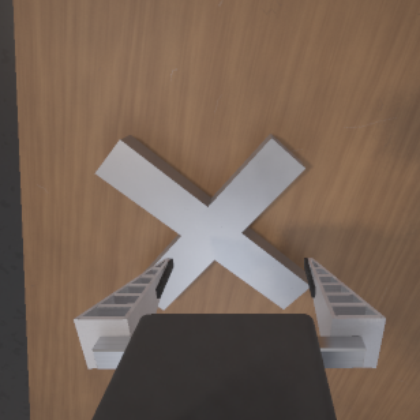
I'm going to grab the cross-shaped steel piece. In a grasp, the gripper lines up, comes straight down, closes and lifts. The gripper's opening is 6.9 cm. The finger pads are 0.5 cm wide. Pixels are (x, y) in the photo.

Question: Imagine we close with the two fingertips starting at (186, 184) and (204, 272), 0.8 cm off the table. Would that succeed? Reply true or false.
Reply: false
